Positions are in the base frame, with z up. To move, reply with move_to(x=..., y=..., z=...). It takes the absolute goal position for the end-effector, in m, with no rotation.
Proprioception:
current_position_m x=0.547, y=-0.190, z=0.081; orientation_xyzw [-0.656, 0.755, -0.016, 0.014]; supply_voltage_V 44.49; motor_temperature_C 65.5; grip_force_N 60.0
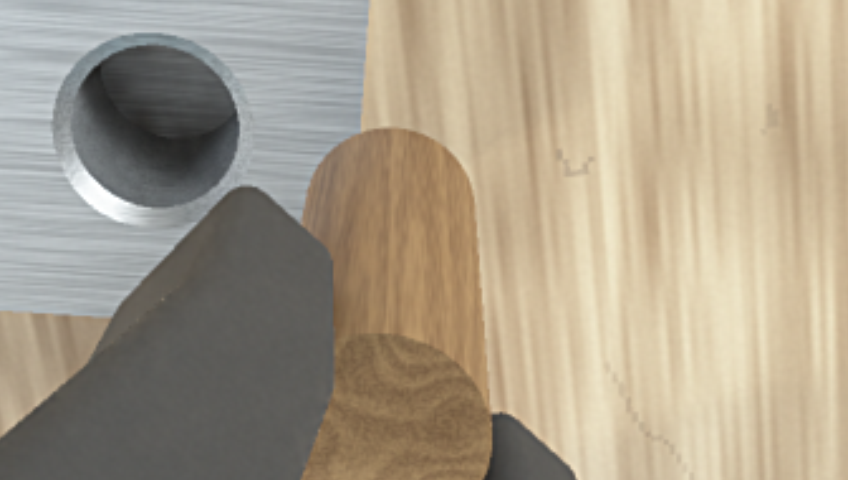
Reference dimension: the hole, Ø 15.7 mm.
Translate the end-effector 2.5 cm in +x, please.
move_to(x=0.572, y=-0.190, z=0.081)
